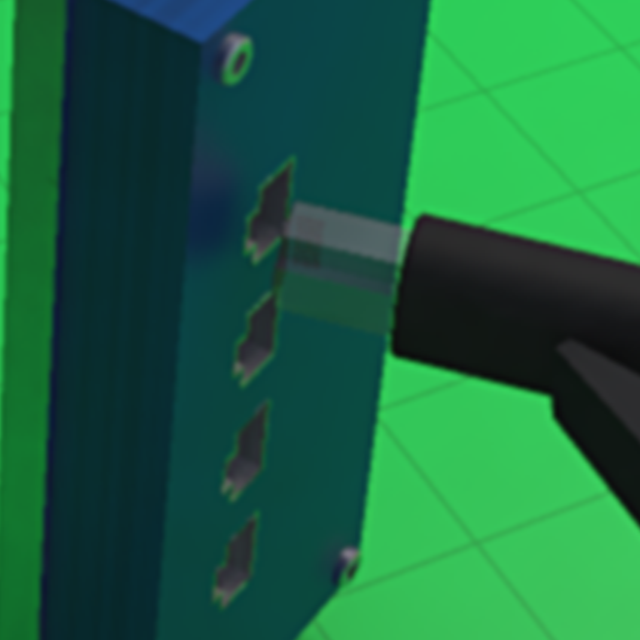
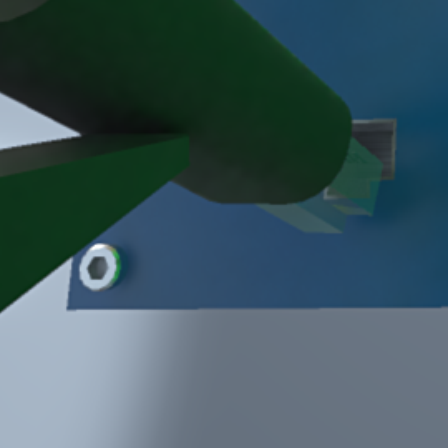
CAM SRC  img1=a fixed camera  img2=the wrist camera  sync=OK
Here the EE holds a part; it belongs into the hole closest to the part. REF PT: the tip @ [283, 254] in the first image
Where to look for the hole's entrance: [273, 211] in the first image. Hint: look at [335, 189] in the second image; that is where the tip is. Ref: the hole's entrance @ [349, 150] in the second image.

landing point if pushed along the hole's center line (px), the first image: [250, 237]
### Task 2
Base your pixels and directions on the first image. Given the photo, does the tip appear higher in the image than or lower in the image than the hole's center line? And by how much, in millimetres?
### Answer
4.2 mm lower
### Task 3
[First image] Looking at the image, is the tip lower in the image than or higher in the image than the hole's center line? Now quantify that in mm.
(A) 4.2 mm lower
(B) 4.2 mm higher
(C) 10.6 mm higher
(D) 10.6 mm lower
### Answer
A
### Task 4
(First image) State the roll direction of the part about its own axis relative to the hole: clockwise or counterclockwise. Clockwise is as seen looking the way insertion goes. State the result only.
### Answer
clockwise
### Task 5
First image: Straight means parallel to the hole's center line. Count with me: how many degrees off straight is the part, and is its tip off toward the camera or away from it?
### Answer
13 degrees, toward the camera.
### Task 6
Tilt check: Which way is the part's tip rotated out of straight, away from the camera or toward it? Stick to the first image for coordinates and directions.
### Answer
The tip is rotated 13° toward the camera.
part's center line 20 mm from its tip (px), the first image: [444, 294]
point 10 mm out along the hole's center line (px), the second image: [310, 147]
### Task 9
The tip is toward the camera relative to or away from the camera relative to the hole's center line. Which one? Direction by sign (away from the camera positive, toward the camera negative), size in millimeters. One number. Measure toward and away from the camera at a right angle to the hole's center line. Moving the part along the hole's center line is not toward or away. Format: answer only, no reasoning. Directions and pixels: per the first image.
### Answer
-2.9
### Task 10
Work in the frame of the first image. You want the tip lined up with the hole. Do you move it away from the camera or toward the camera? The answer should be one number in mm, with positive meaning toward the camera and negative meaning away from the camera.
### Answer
-2.9
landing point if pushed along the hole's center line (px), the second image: [353, 189]
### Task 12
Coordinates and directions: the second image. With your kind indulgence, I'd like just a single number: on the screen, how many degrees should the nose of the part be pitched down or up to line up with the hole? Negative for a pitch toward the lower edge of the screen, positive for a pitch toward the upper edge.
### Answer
+18°
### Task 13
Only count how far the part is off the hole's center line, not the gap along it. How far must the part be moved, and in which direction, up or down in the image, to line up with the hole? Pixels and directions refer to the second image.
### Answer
4.9 mm up
